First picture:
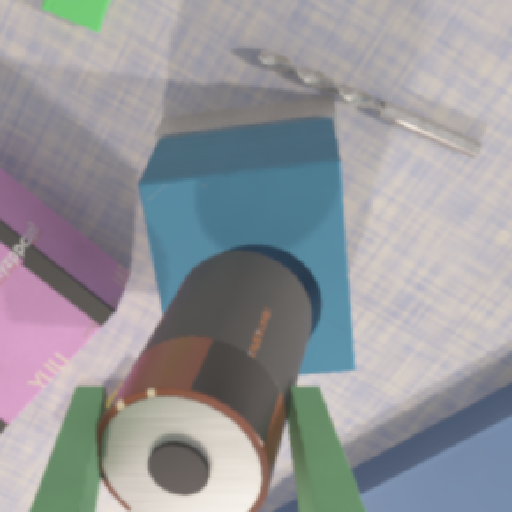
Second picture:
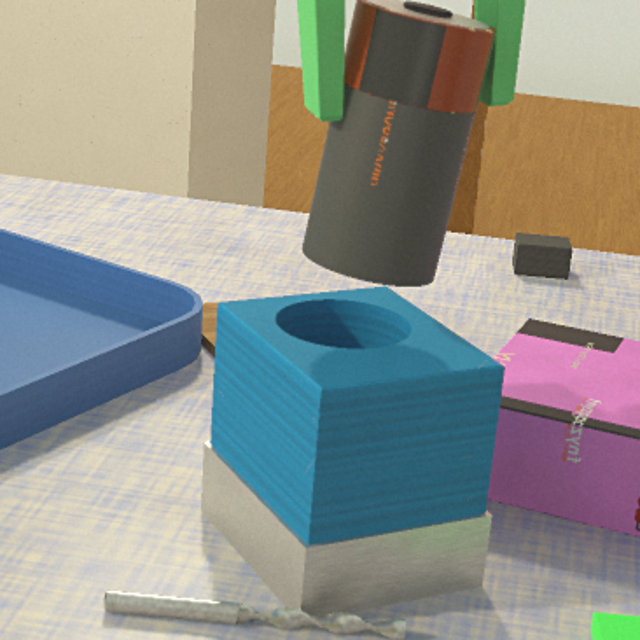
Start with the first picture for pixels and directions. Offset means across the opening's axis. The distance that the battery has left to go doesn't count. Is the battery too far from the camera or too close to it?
Too close to the camera, by 6 mm.
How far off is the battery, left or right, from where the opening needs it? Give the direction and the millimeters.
3 mm left
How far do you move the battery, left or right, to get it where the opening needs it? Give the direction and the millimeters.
3 mm right
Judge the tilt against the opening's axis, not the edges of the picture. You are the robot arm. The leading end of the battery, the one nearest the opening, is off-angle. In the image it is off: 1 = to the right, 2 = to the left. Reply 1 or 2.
1
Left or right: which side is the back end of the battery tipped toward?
Left
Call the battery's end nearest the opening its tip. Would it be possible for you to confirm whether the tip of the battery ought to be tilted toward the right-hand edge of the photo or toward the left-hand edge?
It ought to be tilted toward the left-hand edge.
